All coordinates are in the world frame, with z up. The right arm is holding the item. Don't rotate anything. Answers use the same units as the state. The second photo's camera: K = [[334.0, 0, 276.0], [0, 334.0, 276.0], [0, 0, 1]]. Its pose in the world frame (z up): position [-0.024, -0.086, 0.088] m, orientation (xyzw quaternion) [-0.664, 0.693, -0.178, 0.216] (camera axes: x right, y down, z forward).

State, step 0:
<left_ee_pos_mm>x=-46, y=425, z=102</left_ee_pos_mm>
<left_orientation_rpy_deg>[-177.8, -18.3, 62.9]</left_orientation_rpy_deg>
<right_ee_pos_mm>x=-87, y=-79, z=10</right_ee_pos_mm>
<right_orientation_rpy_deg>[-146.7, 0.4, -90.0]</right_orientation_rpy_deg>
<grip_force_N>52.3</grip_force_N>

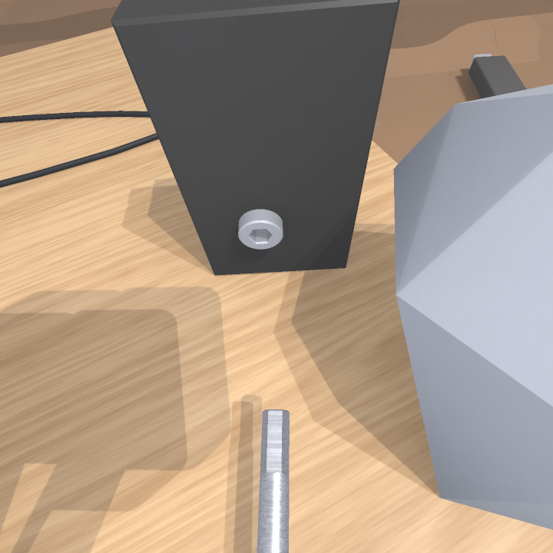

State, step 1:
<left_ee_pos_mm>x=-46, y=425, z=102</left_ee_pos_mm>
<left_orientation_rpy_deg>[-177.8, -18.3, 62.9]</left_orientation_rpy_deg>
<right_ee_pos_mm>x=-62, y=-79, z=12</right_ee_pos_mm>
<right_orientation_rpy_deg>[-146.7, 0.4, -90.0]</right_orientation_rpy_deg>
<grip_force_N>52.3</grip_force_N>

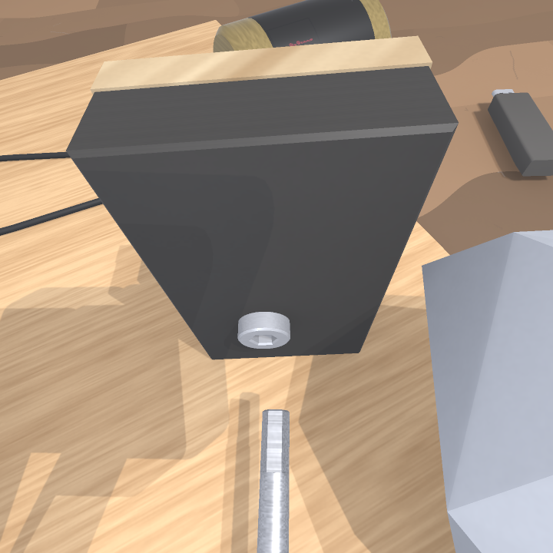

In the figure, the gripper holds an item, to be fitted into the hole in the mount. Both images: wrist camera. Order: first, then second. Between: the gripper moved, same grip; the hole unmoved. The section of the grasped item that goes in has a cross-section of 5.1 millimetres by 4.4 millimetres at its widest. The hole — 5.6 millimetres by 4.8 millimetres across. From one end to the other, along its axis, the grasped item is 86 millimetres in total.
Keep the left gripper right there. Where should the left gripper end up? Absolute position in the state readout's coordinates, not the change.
x=-46, y=425, z=102
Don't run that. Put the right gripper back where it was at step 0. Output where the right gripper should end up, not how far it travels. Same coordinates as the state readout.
x=-87, y=-79, z=10
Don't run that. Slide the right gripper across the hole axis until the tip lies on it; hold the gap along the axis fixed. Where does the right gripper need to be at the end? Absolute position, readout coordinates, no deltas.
x=-62, y=-77, z=13
